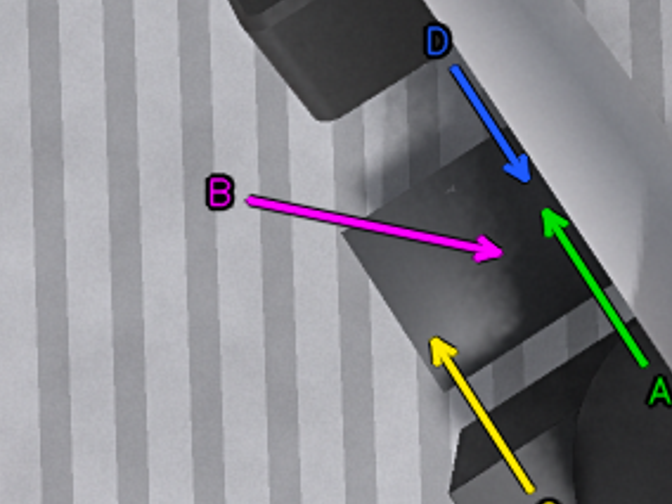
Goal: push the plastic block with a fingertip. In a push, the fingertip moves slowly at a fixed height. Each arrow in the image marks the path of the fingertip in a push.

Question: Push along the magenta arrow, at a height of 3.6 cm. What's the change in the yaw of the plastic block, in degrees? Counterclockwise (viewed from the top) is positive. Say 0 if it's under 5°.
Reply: 15
